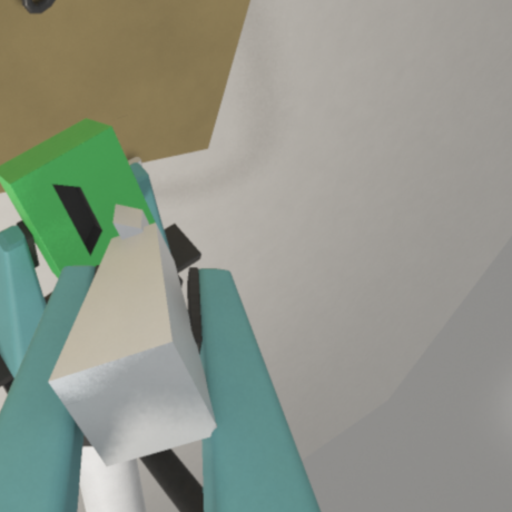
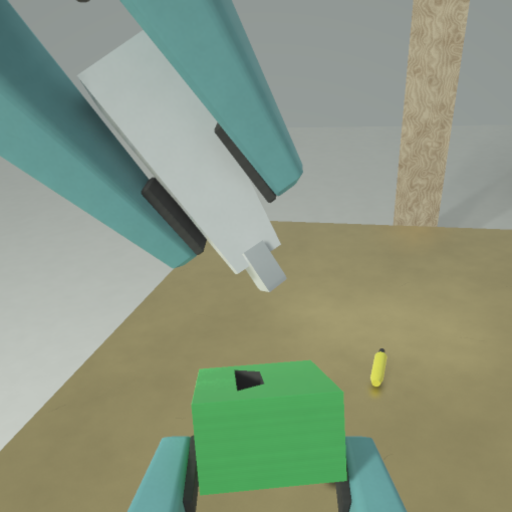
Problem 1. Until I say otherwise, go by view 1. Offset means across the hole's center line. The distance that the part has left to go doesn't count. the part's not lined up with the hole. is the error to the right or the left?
to the right
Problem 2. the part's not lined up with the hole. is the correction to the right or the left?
to the left
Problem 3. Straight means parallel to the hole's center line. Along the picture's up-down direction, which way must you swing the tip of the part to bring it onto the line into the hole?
Downward
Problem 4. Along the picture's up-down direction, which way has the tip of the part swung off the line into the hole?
Upward
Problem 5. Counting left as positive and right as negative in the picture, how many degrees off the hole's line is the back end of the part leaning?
27°
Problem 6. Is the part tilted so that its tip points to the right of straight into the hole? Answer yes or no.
yes
